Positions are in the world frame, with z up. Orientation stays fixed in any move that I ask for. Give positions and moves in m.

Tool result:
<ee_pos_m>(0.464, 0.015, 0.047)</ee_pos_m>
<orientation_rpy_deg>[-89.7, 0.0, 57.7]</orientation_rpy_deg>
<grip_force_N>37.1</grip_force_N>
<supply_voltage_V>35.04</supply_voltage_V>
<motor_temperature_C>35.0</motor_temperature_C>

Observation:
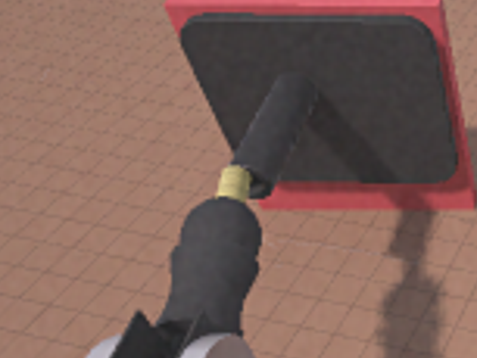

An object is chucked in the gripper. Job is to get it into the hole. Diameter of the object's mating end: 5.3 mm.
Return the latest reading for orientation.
[-89.7, 0.0, 57.7]
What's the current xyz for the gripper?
(0.464, 0.015, 0.047)
